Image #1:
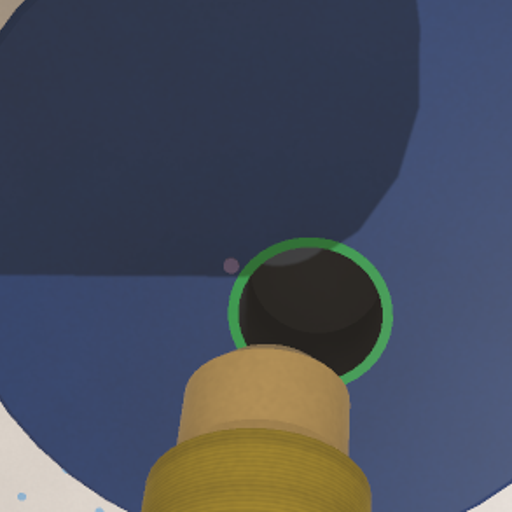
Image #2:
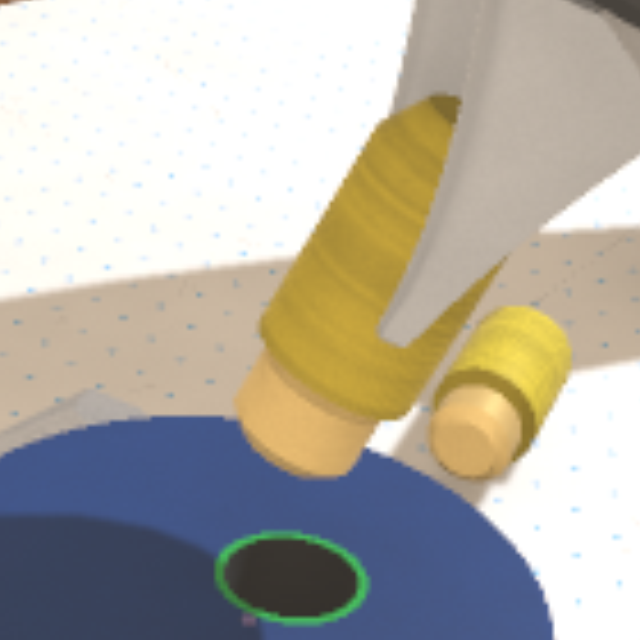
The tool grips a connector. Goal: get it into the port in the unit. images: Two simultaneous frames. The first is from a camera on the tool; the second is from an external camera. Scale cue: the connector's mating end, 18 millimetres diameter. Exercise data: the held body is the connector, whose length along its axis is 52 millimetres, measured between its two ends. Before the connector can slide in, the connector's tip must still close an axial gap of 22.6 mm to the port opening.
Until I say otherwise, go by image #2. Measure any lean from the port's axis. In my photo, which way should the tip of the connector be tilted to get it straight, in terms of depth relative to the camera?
Away from the camera
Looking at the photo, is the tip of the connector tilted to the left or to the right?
To the left.
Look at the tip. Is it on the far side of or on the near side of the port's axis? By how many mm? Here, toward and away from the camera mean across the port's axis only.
Near side, 3.4 mm
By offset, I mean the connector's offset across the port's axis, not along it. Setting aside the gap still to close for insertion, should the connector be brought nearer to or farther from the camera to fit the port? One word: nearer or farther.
farther
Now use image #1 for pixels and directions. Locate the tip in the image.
(269, 380)
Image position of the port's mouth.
(310, 315)
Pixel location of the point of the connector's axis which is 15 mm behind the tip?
(258, 504)
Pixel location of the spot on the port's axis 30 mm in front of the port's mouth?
(291, 439)
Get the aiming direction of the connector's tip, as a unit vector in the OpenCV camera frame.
[0.00, -0.60, 0.80]
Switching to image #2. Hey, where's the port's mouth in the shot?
(290, 577)
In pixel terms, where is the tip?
(283, 446)
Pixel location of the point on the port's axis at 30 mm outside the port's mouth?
(305, 387)
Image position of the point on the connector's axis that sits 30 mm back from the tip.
(394, 267)
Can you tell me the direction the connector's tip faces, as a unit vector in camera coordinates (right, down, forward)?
[-0.45, 0.85, 0.28]
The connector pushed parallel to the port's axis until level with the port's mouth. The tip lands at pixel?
(272, 589)
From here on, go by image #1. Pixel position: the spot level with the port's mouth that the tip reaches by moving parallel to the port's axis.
(286, 294)
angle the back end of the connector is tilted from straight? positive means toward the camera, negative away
-24.8°
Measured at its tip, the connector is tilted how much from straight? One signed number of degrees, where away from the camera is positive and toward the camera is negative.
-24.8°
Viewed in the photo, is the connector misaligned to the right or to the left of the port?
Left
